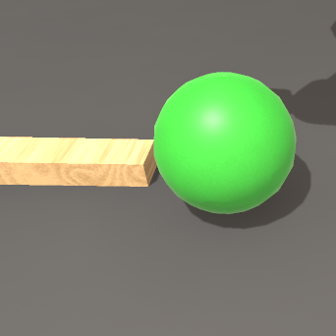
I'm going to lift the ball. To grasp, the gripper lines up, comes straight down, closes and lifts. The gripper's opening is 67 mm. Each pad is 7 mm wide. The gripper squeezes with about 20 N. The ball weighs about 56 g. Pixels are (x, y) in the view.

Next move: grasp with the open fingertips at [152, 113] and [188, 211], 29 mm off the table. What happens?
It slips out as the fingers close.
